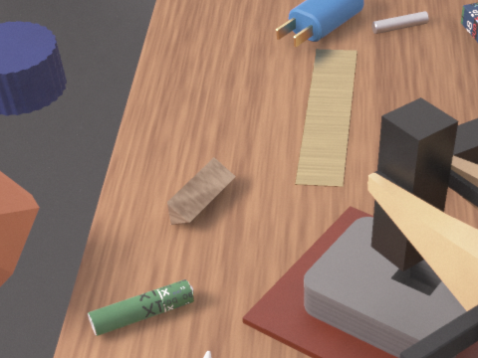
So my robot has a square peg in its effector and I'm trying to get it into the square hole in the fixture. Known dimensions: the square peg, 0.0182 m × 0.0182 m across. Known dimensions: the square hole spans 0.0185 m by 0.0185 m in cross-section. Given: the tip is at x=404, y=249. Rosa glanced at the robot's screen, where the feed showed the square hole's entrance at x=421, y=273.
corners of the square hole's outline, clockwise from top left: x=412, y=252, x=451, y=269, x=429, y=296, x=390, y=278
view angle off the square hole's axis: 46°
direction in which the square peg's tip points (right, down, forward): [-0.01, 0.65, 0.76]
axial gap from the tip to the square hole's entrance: 0.0248 m
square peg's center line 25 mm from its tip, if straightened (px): x=409, y=198
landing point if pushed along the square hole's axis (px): x=400, y=294

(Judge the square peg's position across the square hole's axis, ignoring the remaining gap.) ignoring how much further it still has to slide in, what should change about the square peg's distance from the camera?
make it farther

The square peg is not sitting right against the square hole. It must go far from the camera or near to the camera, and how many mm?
Far from the camera, by 12.9 mm.

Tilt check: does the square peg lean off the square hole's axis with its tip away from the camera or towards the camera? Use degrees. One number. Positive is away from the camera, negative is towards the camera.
-2

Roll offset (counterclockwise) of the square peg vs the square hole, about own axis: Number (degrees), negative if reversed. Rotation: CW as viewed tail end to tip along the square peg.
-17

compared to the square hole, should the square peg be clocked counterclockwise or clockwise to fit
counterclockwise

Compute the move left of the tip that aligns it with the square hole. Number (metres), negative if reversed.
-0.0076

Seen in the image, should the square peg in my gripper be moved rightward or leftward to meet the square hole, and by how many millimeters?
Rightward, 7.6 mm

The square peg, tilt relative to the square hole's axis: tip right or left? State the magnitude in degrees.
1° left
